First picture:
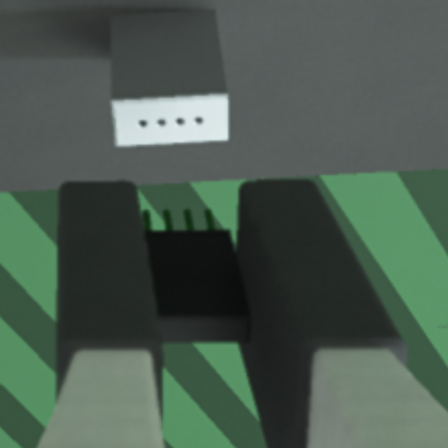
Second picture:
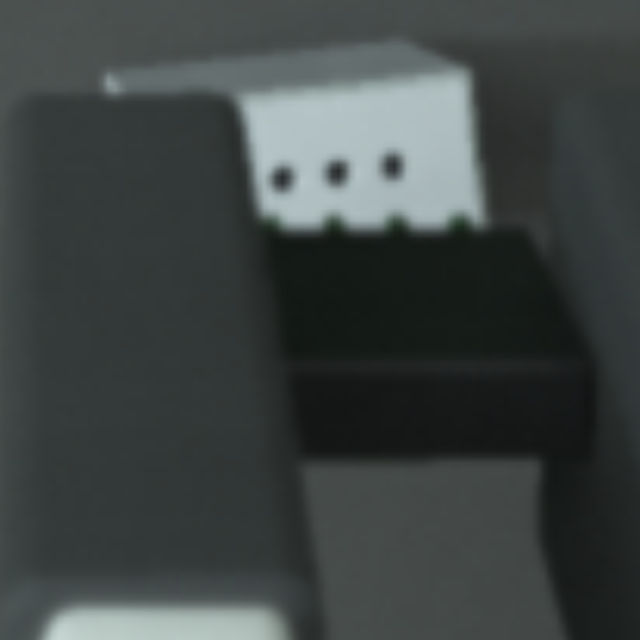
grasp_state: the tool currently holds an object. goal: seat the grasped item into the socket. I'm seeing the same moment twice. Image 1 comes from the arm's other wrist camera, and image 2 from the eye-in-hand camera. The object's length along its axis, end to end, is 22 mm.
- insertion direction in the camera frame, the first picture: [0.04, -0.57, 0.82]
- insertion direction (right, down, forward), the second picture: [-0.03, 0.05, 1.00]
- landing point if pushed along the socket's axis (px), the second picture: (311, 178)
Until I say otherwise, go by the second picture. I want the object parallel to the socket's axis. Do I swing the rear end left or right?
right
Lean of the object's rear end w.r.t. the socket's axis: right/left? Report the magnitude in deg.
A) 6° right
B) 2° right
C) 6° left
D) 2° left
D
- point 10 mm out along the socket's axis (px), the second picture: (341, 201)
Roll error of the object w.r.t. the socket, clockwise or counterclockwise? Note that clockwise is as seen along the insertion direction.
clockwise
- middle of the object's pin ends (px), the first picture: (177, 212)
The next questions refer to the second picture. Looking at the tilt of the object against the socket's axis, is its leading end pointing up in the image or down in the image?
up
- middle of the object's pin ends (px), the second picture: (365, 225)
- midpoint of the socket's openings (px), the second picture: (312, 176)
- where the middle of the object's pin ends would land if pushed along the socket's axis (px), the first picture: (170, 122)
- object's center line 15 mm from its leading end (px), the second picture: (407, 346)
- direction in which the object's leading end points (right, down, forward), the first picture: [0.00, -0.42, 0.91]
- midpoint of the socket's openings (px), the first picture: (170, 122)
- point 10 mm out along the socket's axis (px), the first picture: (173, 171)
